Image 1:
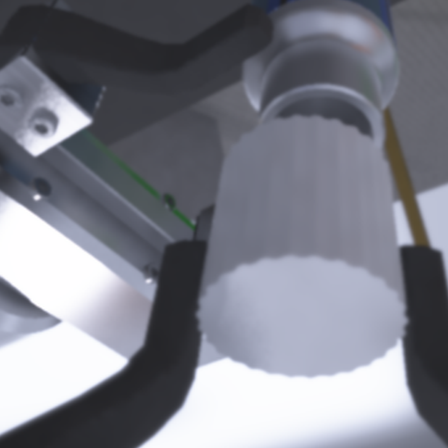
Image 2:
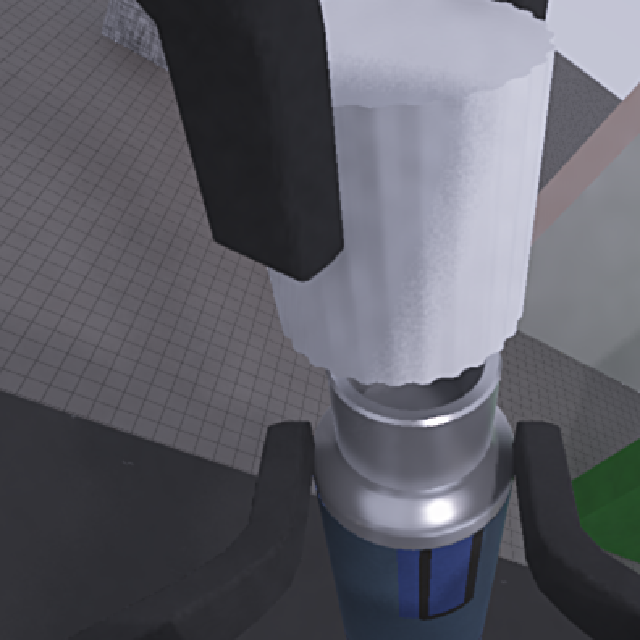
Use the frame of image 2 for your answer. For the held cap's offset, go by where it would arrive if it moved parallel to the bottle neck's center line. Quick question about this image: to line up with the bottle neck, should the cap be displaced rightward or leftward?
It should be displaced rightward.

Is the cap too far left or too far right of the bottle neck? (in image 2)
left

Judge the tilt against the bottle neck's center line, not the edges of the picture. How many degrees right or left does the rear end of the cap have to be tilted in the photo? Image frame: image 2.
2° right.

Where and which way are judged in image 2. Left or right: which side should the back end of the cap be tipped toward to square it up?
Right

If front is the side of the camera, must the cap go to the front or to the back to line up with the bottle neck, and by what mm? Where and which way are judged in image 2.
To the back, 2 mm.

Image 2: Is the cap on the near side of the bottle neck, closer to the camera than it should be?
Yes
